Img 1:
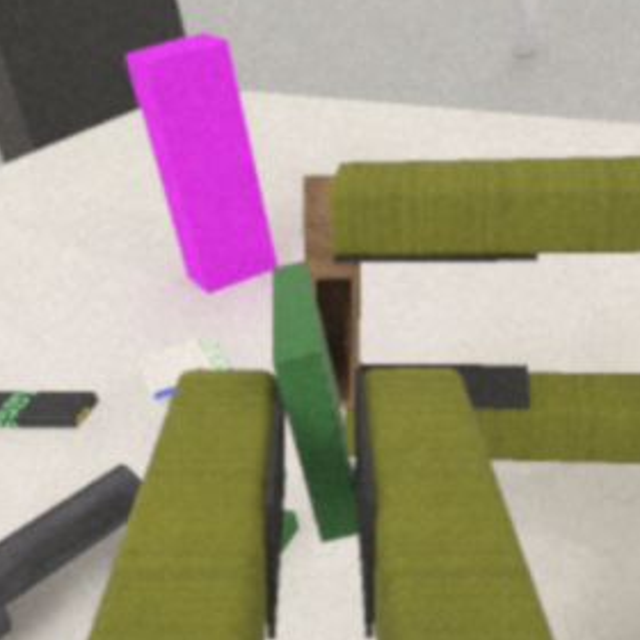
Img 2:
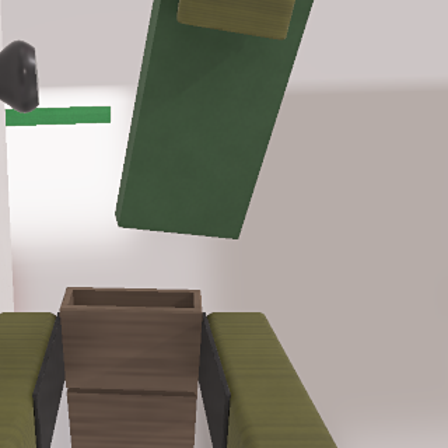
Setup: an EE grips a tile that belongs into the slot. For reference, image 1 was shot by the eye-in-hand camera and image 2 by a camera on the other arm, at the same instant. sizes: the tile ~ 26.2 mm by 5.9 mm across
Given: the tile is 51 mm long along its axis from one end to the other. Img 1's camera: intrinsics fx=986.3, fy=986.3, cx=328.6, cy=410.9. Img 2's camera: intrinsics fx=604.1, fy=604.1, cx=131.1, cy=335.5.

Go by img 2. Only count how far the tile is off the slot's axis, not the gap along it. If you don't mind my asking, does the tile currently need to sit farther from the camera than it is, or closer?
closer
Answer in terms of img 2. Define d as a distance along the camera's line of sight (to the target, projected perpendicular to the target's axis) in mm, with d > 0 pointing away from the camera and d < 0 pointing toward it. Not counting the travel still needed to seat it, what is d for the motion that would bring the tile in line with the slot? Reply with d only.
-5.1
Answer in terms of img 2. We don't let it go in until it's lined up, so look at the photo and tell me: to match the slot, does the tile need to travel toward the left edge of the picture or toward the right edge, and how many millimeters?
Toward the left edge, 9.5 mm
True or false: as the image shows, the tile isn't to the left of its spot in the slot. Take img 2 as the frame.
True
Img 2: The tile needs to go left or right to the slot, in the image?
Left
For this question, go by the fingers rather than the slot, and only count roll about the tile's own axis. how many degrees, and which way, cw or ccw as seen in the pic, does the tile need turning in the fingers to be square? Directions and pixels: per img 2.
13.2° cw
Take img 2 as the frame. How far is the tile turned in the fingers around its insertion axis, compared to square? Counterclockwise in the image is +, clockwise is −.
13.2°
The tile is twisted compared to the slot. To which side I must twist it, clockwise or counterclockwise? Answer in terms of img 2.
Clockwise
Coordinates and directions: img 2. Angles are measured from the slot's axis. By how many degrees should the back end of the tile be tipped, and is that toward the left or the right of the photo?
11.2°, toward the left.
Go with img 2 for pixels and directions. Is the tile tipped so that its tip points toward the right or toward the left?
Its tip points toward the left.
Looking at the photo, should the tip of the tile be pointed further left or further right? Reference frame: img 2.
It should be pointed further right.
